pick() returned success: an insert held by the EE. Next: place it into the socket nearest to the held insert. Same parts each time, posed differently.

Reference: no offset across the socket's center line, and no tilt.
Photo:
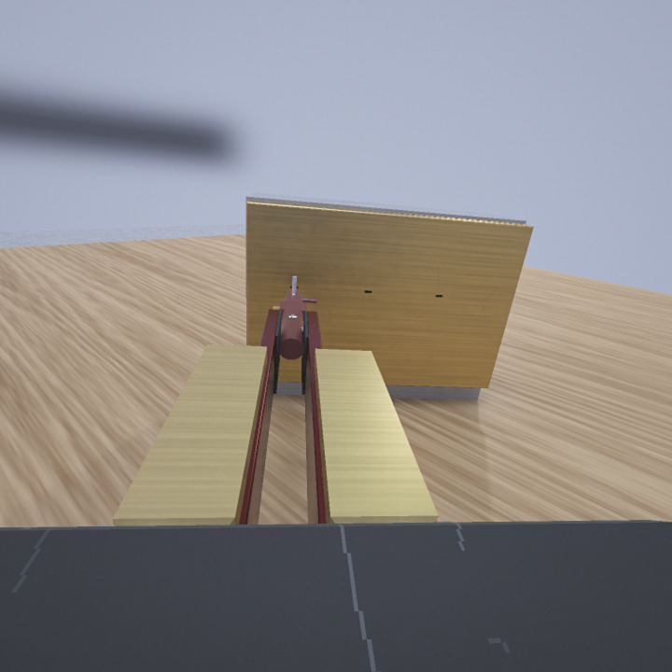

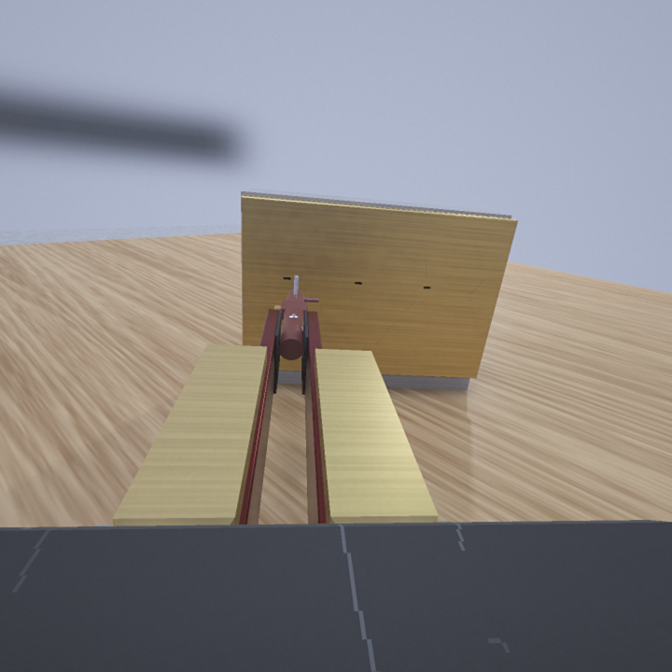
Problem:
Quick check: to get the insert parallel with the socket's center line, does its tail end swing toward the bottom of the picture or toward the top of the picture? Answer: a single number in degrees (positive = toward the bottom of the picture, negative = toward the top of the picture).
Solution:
-0.5
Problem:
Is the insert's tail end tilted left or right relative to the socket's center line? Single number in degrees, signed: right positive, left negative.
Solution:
-0.2
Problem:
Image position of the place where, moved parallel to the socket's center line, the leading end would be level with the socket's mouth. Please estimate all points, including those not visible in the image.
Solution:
(296, 281)
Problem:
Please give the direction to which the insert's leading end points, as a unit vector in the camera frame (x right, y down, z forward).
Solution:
[-0.07, -0.40, 0.91]

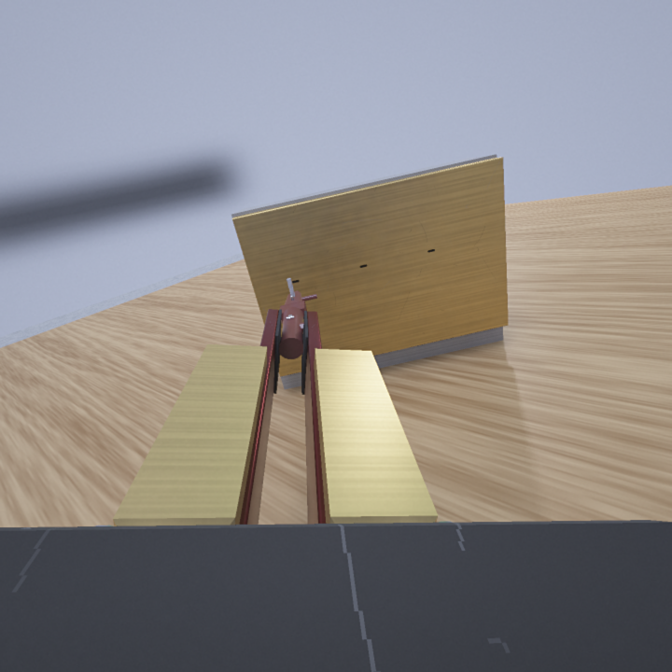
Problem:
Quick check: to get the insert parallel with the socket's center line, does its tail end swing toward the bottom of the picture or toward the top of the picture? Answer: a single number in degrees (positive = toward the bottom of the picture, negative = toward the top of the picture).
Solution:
0.0
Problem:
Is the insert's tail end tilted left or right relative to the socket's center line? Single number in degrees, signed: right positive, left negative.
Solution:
-0.1
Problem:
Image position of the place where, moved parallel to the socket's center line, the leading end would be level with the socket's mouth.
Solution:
(295, 281)
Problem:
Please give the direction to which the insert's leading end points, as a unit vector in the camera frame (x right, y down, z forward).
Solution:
[-0.08, -0.38, 0.92]

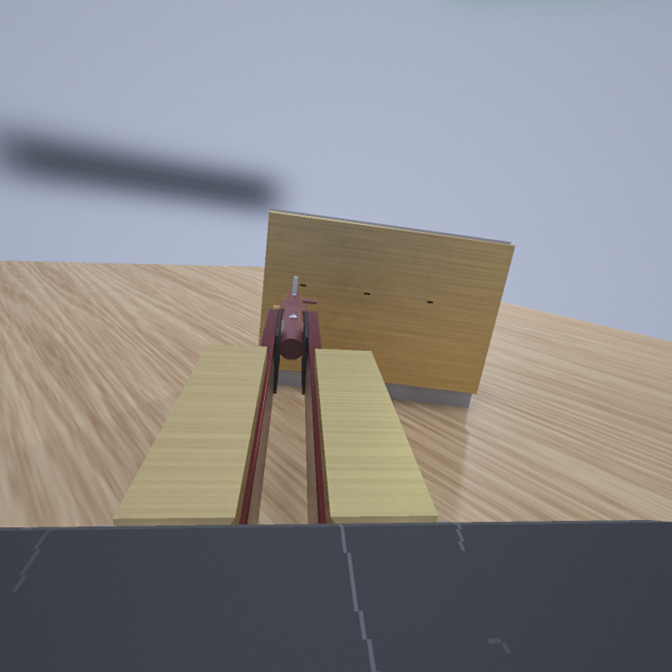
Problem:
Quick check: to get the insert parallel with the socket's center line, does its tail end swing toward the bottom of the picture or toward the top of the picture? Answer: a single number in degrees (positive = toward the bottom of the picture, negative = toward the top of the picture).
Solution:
-6.8
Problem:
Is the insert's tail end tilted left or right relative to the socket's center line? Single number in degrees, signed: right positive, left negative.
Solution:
5.2
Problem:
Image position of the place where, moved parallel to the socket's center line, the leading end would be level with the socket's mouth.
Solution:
(300, 279)
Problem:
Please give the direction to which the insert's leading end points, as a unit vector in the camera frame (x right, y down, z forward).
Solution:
[-0.09, -0.39, 0.92]

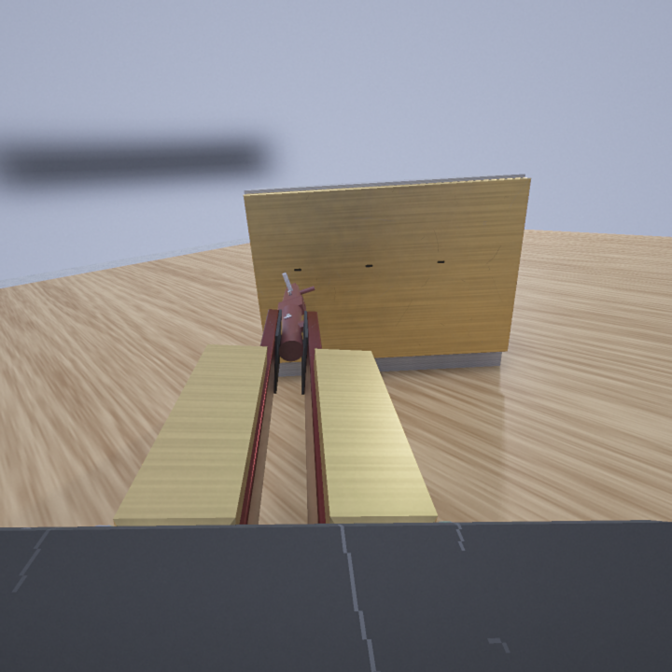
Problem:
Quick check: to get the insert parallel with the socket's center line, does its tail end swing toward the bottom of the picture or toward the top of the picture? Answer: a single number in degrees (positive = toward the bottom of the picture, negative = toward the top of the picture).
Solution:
-3.0
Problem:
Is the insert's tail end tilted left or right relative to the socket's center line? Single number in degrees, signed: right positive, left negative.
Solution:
5.5
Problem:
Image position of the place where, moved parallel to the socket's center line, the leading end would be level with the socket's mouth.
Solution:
(296, 274)
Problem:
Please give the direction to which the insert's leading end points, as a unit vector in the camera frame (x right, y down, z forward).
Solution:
[-0.10, -0.44, 0.89]

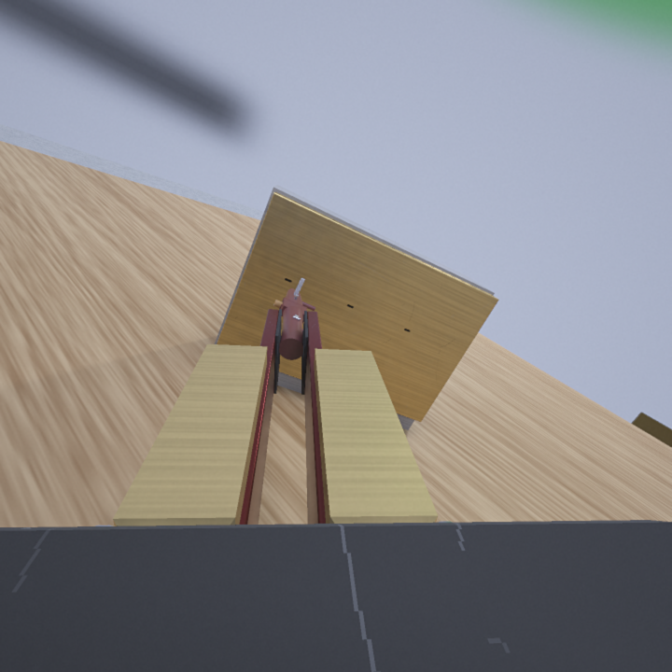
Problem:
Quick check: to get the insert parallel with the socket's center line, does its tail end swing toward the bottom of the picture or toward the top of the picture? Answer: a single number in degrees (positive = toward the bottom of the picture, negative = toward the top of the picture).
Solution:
0.0
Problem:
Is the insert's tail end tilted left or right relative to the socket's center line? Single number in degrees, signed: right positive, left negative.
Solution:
0.0
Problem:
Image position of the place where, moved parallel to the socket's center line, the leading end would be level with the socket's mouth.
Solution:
(294, 278)
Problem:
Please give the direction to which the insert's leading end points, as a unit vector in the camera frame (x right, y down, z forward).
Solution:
[-0.09, -0.39, 0.92]

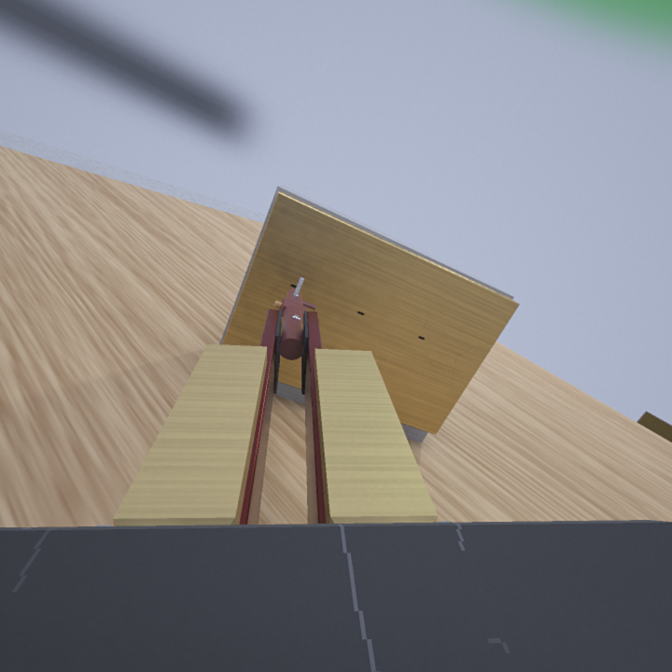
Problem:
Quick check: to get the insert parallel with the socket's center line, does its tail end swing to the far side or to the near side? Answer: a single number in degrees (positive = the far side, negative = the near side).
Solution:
-0.3
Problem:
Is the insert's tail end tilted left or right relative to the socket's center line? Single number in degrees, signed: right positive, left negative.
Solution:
-0.2
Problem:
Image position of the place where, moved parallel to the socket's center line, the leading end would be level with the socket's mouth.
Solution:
(294, 286)
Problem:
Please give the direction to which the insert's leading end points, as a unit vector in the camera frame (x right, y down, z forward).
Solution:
[-0.09, -0.39, 0.92]

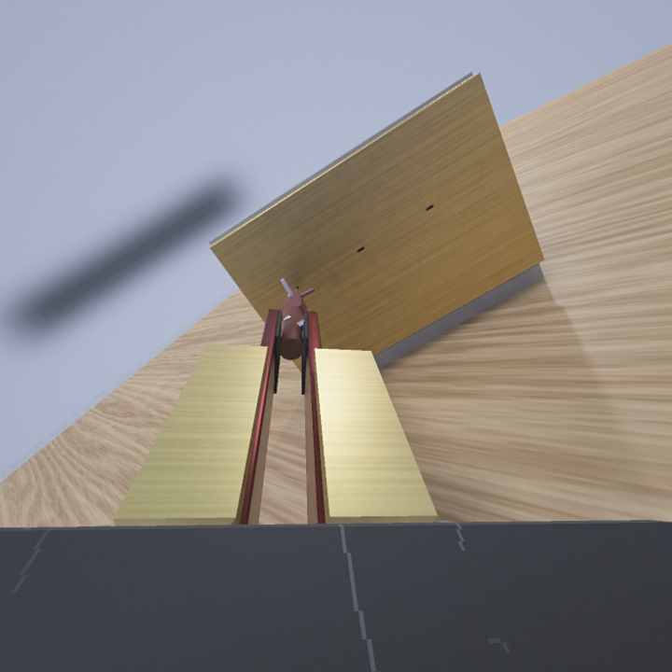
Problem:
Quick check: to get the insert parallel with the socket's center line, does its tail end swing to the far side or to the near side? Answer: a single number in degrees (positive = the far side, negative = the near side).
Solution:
0.0
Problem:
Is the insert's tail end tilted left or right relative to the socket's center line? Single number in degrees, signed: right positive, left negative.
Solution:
0.0
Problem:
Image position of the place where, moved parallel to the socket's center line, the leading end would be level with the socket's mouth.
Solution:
(294, 287)
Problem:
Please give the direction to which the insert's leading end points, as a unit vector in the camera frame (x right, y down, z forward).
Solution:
[-0.09, -0.39, 0.92]
